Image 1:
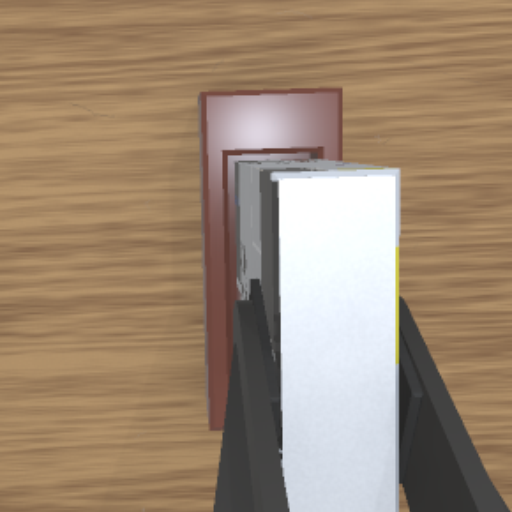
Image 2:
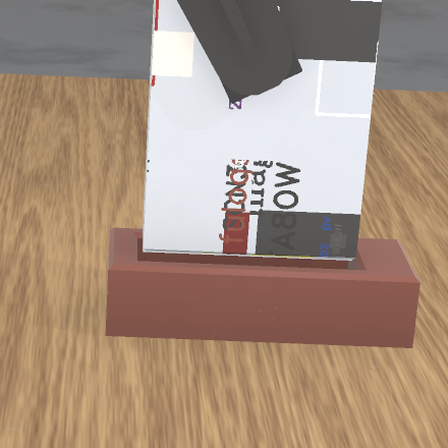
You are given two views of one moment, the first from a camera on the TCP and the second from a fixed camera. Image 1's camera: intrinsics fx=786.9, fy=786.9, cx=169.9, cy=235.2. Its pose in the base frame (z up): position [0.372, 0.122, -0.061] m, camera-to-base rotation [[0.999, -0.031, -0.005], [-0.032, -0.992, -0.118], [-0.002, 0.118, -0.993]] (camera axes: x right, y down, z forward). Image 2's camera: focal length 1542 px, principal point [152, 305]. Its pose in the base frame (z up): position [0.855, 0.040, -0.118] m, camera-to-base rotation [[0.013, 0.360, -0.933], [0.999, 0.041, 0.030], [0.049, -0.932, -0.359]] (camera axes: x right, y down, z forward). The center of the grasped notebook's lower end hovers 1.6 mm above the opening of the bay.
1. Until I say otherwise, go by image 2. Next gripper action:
It's lined up and straight, so guide it straight in.
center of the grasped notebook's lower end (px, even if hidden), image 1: [275, 280]
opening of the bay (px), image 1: [275, 279]
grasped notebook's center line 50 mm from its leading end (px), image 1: [307, 322]
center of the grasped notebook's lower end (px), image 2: [247, 245]
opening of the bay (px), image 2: [246, 250]
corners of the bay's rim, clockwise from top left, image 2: [137, 233], [350, 242], [360, 268], [137, 259]
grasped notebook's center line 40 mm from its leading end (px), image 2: [256, 121]
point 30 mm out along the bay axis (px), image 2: [253, 158]
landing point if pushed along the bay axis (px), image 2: [246, 250]
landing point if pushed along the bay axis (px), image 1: [275, 279]
